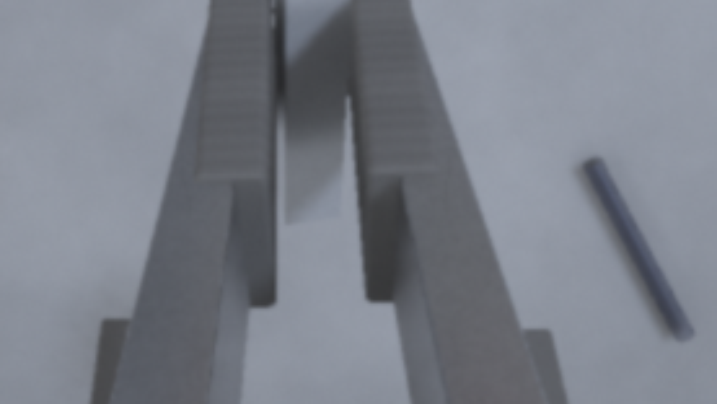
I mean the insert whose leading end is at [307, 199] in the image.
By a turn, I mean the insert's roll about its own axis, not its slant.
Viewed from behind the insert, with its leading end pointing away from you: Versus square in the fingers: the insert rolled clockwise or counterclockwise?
counterclockwise
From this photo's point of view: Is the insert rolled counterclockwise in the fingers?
yes
